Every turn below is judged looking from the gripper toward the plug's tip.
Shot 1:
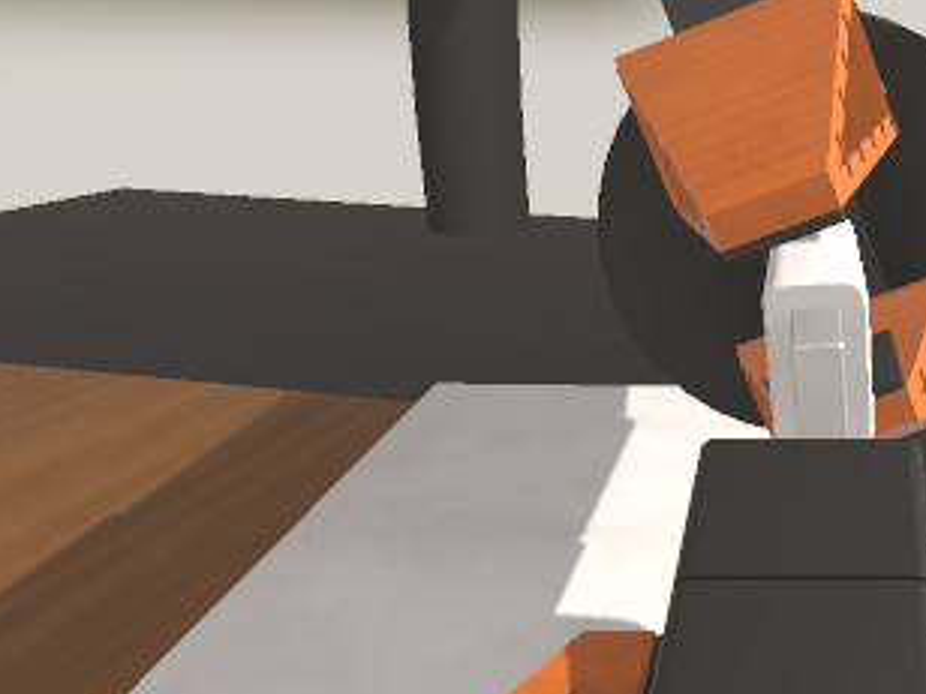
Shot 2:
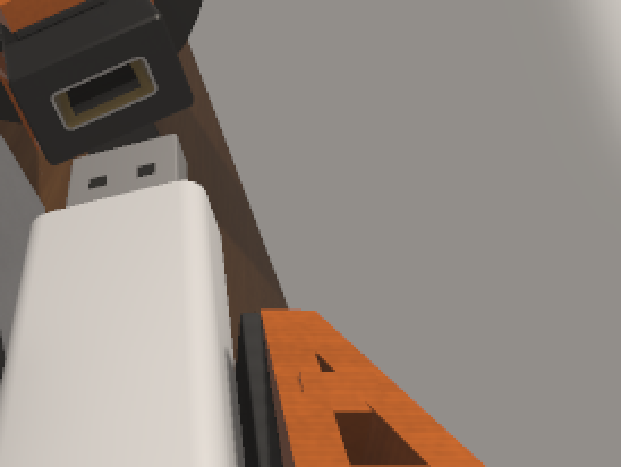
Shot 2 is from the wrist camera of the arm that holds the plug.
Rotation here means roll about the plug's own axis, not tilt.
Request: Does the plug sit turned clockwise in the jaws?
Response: No
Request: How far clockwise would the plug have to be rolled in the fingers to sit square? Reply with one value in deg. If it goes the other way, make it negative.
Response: 17
